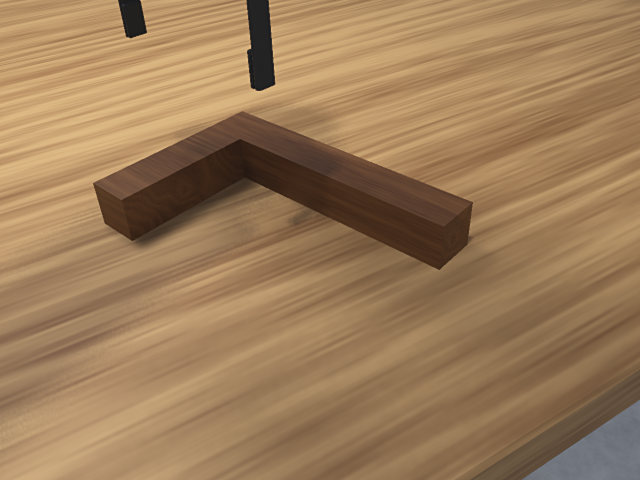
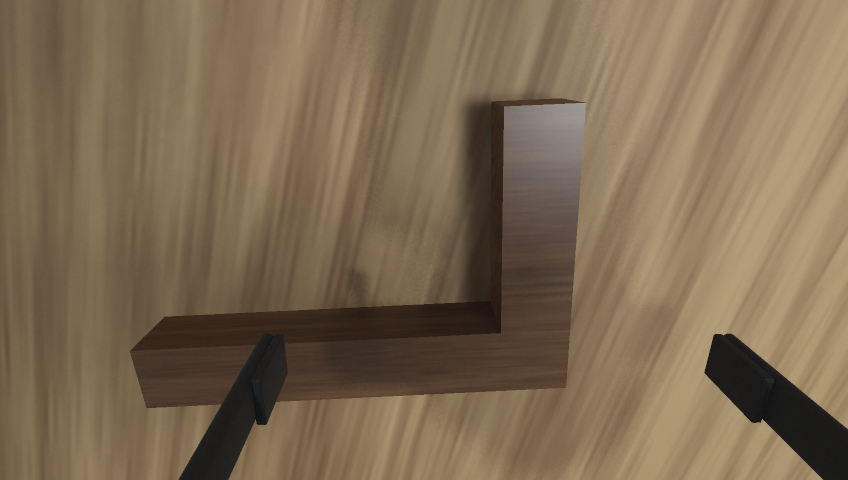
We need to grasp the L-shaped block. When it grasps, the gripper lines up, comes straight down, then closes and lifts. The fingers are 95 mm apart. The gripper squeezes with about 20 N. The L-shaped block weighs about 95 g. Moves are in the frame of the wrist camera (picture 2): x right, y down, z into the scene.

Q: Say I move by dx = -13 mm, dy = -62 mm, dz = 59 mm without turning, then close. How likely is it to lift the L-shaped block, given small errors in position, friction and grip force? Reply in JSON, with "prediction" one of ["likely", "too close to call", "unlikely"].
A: {"prediction": "too close to call"}
